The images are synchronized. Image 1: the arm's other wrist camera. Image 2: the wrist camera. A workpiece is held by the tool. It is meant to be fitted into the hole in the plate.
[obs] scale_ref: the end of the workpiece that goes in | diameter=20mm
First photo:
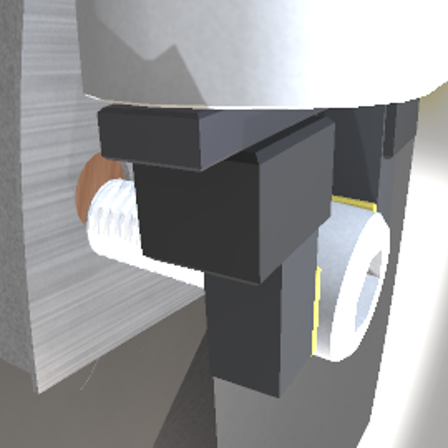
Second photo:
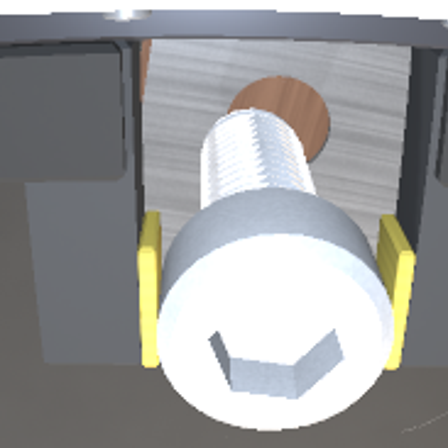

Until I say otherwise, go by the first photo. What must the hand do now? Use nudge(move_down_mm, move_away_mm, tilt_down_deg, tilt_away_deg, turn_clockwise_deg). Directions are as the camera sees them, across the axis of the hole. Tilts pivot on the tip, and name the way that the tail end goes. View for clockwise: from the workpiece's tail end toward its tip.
nudge(-6.0, 3.2, -2, -1, 0)
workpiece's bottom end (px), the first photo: (110, 216)
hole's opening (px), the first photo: (104, 191)
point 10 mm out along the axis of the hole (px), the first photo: (134, 196)
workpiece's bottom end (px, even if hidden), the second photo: (251, 154)
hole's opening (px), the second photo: (278, 126)
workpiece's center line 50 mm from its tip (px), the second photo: (269, 285)
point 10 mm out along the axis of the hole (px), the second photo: (282, 142)
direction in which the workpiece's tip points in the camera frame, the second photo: [0.02, -0.59, 0.80]
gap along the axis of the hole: 6.6 mm
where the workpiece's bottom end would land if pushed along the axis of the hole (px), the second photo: (249, 143)
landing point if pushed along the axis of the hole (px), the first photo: (91, 212)
